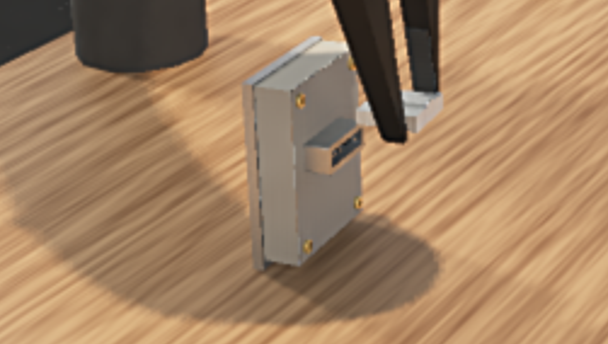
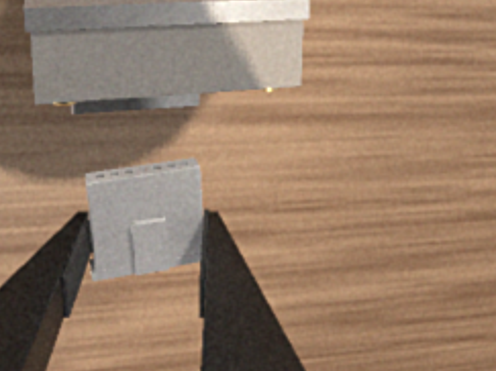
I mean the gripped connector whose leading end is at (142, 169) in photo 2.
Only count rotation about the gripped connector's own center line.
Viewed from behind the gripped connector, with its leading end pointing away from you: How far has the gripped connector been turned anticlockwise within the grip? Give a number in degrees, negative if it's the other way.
-14
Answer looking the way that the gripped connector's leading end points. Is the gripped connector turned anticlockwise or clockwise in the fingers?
Clockwise
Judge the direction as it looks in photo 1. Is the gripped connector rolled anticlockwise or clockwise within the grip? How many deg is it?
14° clockwise
